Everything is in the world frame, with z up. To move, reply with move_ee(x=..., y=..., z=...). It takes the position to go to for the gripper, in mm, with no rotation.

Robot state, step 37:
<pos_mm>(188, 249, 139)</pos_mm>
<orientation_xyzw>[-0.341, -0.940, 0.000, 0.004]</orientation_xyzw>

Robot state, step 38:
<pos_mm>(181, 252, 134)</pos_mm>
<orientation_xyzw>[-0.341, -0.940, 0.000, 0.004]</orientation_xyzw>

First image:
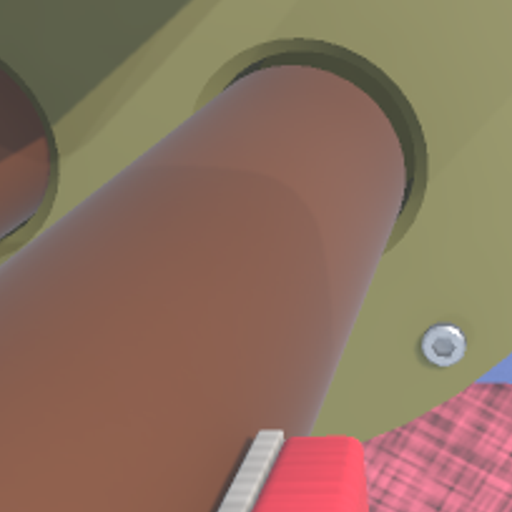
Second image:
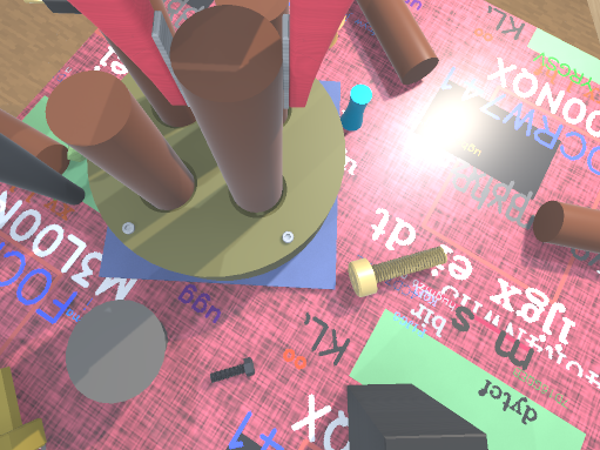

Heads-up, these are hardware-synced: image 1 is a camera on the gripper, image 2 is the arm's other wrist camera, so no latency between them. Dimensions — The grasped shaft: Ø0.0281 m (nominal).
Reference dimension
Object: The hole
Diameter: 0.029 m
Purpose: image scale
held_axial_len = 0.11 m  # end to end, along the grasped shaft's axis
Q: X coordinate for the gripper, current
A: 181
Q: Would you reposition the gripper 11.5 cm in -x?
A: move_ee(x=66, y=252, z=134)
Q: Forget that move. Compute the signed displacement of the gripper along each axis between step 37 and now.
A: (-7, 3, -5)
